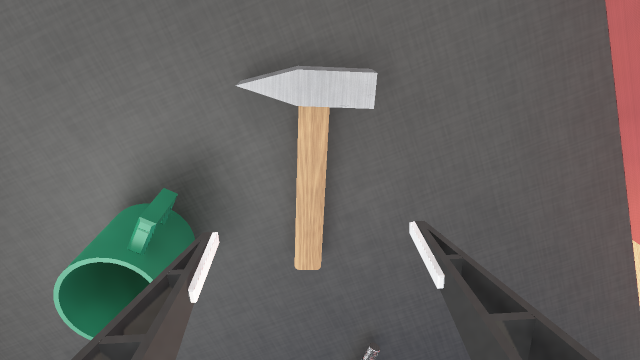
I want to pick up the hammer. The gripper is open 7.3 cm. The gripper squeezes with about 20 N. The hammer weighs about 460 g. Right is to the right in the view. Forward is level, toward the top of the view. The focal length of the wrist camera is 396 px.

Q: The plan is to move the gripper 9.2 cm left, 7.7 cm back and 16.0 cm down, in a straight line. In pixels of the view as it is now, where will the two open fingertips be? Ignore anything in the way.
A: [152, 222] and [242, 217]

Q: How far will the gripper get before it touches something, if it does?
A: About 14.0 cm

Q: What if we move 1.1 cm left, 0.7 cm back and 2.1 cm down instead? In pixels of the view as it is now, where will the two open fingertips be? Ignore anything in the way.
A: [205, 226] and [372, 217]

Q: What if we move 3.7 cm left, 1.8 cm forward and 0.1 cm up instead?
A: [110, 196] and [313, 186]

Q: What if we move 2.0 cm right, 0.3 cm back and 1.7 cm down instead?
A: [275, 222] and [444, 213]

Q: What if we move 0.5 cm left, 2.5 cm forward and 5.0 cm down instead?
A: [223, 137] and [376, 129]
